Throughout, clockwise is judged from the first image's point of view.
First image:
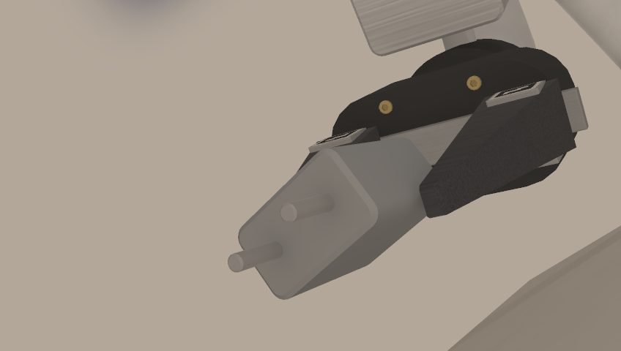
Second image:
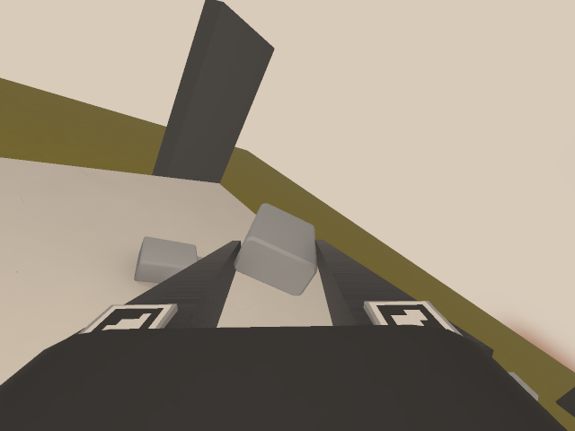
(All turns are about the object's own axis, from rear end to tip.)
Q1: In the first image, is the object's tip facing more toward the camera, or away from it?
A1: Toward

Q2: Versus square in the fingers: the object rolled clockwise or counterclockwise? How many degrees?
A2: Counterclockwise, 26°
